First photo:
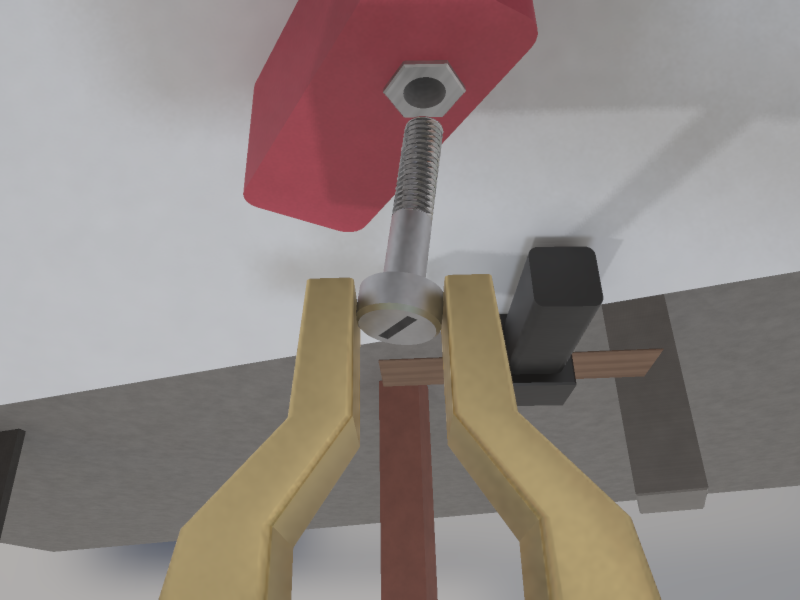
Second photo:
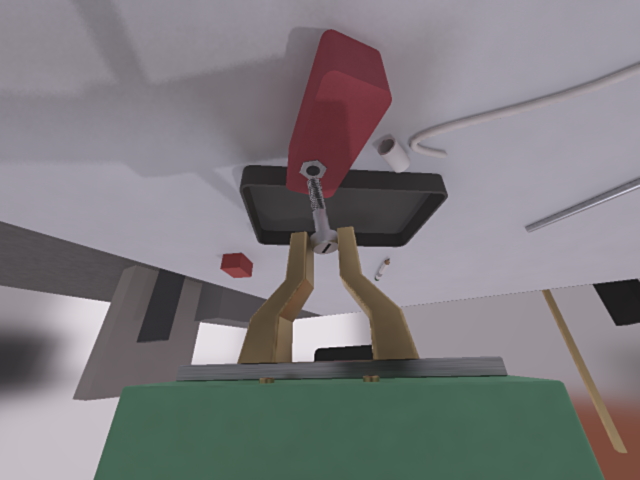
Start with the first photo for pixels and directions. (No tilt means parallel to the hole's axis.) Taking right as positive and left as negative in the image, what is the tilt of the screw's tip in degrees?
8°

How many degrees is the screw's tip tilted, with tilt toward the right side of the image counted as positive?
8°
